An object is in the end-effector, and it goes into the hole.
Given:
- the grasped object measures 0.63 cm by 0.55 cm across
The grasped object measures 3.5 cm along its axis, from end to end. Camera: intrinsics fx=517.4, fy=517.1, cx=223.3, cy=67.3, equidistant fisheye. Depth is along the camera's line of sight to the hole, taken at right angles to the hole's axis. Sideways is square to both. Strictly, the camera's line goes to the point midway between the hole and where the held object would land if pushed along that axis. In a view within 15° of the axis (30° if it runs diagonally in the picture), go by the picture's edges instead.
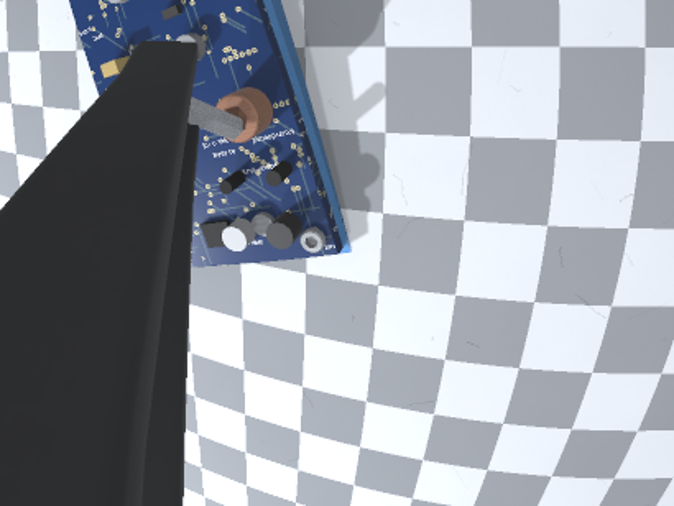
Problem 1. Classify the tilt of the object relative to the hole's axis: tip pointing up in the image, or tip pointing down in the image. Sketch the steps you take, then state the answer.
Tip at (234, 128)
10 mm back along its center line: (208, 117)
If it were straight, that would be at (212, 140)
The difference has a component of 22.0 px up in the image
At about 4.45 px/mm, that's 22.0 / 4.45 = 4.9 mm
Its back end leans asin(4.9 / 10) = 29° that way, so its tip points down in the image
Final answer: Down
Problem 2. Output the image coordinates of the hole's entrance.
(234, 119)
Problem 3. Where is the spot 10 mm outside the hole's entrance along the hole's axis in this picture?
(214, 130)
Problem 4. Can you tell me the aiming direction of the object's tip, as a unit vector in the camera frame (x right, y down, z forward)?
[0.60, 0.32, 0.73]
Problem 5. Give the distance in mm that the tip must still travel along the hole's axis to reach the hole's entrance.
1.5 mm
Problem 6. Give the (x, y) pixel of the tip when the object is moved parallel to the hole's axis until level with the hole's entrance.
(237, 126)
